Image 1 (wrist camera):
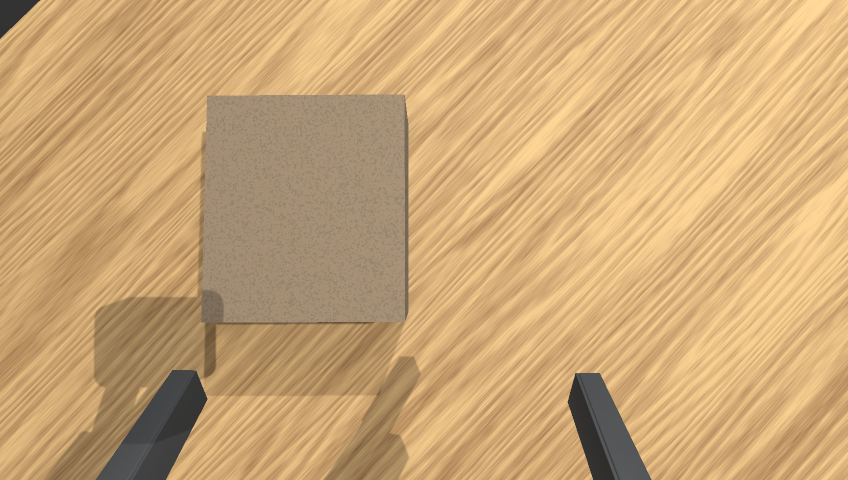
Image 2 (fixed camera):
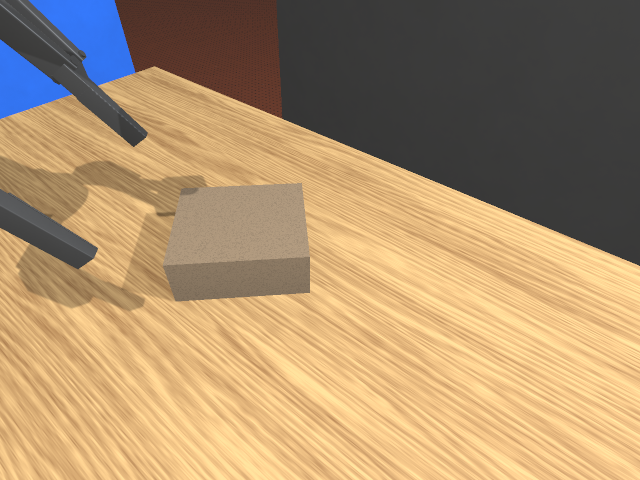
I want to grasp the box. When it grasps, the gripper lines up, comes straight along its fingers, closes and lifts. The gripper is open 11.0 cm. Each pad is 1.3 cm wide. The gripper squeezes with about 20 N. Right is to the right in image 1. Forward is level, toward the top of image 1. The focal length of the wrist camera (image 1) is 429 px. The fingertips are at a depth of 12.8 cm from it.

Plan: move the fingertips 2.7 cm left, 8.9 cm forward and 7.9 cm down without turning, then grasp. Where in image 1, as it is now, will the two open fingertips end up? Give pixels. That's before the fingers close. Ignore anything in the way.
(237, 157) and (459, 158)

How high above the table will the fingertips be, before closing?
2.8 cm

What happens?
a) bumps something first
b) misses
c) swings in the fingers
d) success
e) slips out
a

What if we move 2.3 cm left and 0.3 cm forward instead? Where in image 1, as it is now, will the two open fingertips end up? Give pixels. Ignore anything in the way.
(127, 374) and (494, 377)

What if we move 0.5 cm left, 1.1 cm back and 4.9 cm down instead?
(251, 377) and (518, 379)

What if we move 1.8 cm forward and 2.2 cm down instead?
(237, 314) and (548, 316)

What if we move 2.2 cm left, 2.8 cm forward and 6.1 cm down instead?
(226, 281) and (473, 283)
